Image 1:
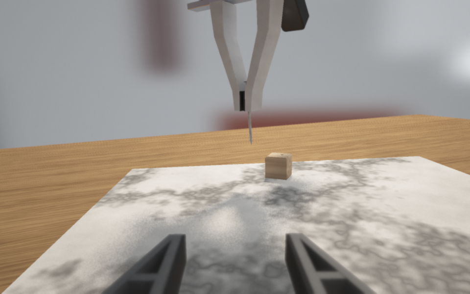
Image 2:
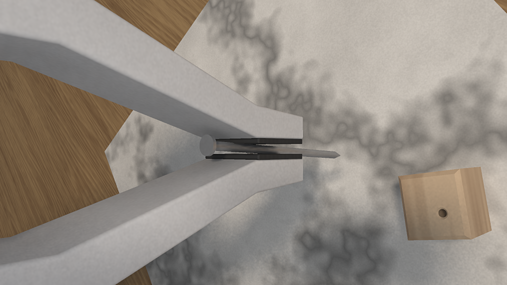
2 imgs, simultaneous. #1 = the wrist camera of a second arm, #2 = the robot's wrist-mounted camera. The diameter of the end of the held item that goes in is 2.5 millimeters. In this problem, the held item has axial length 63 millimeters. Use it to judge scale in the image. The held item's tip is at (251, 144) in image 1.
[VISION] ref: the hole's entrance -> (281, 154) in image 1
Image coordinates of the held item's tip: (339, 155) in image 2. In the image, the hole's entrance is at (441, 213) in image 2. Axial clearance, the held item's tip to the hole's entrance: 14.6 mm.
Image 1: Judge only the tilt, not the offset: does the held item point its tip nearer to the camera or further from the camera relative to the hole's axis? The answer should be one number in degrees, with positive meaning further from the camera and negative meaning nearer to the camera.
-1
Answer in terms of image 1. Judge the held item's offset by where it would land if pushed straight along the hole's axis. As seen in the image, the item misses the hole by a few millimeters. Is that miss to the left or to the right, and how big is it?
To the left, 31 mm
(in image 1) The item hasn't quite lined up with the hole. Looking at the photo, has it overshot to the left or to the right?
It has overshot to the left.
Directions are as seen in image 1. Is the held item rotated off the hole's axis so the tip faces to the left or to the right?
Right
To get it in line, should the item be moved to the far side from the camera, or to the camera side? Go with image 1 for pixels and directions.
To the far side from the camera, 18 mm.
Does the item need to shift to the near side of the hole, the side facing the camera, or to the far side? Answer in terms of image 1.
far
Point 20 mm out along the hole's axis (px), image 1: (281, 135)
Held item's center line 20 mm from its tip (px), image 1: (249, 125)
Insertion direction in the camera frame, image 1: [0.03, 0.98, 0.21]
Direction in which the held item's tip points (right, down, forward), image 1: [0.08, 0.98, 0.18]
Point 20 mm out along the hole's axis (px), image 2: (416, 220)
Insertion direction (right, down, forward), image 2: [0.69, 0.01, 0.73]
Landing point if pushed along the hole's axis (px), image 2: (360, 154)
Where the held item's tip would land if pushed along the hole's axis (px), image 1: (251, 159)
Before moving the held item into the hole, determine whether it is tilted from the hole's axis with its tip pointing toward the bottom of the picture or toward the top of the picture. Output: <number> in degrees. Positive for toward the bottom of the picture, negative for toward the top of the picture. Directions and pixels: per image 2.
3
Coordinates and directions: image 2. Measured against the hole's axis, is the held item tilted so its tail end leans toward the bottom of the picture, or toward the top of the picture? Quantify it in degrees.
Up, 3°
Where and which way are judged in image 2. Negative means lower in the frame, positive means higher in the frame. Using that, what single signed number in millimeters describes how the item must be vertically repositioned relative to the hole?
-24 mm
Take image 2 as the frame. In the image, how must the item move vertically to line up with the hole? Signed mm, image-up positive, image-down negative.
-24 mm
